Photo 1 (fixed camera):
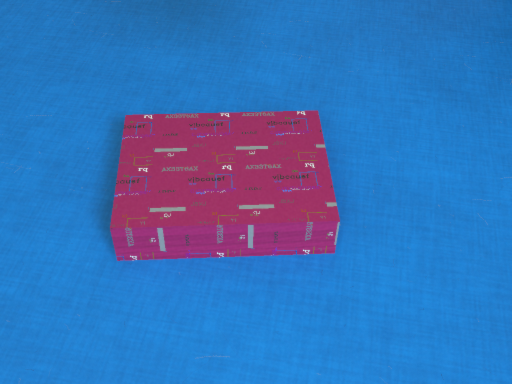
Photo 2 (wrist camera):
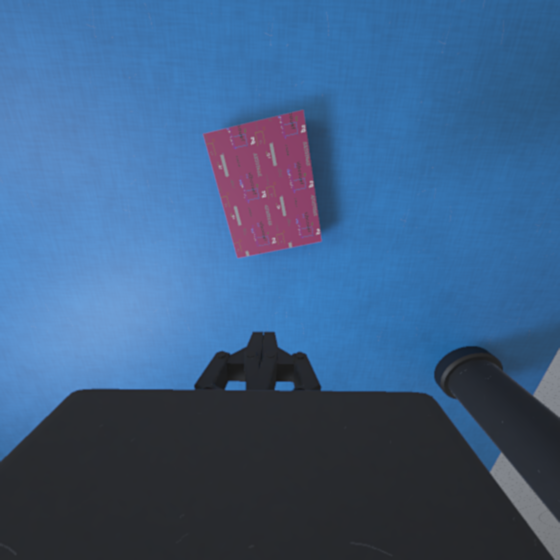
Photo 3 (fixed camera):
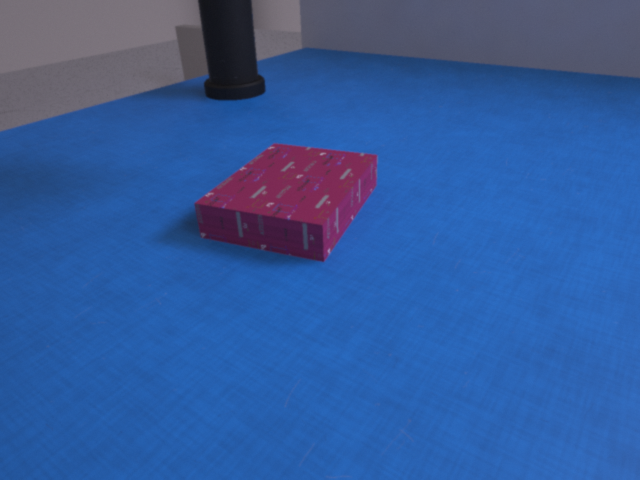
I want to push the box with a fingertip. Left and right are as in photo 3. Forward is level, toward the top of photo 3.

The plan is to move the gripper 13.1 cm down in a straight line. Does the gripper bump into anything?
No.
